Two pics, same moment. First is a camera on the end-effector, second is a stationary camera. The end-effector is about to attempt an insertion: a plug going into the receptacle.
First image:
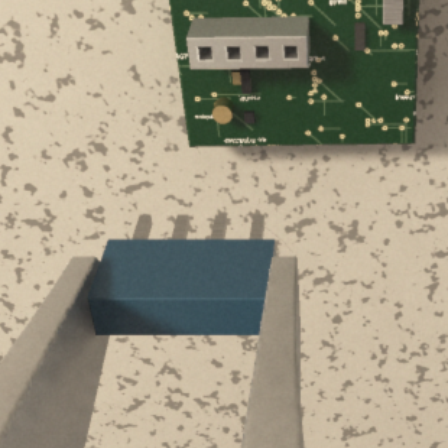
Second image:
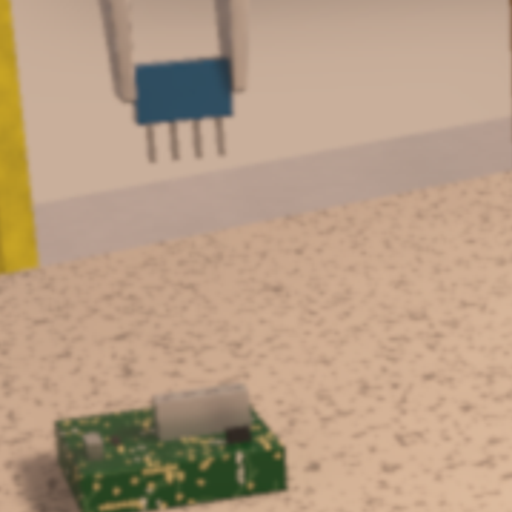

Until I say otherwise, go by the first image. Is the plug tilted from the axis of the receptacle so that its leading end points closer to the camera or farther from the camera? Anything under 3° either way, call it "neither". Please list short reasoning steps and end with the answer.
If it were straight, the plug would be seen about 34° from end-on
It's seen about 34° from end-on
Its rear end leans 34 - 34 = 0°
So: neither

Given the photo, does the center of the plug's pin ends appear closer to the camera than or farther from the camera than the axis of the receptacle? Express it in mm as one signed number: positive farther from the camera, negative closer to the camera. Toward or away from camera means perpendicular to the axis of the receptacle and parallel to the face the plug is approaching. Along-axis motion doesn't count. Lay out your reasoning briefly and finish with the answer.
The first image: leading end at [202, 219], receptacle at [247, 53]
The second image: leading end at [187, 158], receptacle at [200, 391]
Let g be the gap along the axis, d the offset away from the first image's camera, and s the offset to the right in the first image
s ≈ -2.1 mm
In the first image it looks 35.5 mm out along the axis: 0.41 g + 0.91 d + 0.01 s = 35.5
In the second image it looks 79.8 mm out along the axis: 0.96 g + 0.29 d + 0.03 s = 79.8
Solving: g = 82.6 mm, d = 1.8 mm
So: 1.8

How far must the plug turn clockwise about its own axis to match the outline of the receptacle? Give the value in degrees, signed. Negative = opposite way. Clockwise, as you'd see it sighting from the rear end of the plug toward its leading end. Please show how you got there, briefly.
Across its leading end, its midline runs from [140, 219] to [264, 219]
Matched to the receptacle, that would run from [140, 220] to [264, 218]
So it's rolled about 1° clockwise
So: -1

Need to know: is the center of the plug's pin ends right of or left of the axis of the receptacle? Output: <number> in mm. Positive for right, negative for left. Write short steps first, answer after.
Leading end at [202, 219], receptacle at [247, 53]
Gap along the axis ≈ 82.9 mm
Pushed straight in, it lands at [239, 58]
Its miss has a component of 7.6 px left
Scale that way ≈ 3.62 px/mm
Offset = 7.6 / 3.62 = 2.1 mm
So: -2.1
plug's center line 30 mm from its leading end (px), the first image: [182, 306]
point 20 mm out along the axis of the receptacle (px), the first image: [241, 84]
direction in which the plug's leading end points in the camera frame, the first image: [0.00, -0.63, 0.78]
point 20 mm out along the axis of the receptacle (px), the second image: [195, 337]
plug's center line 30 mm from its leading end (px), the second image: [179, 70]
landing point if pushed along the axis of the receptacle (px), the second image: [206, 389]
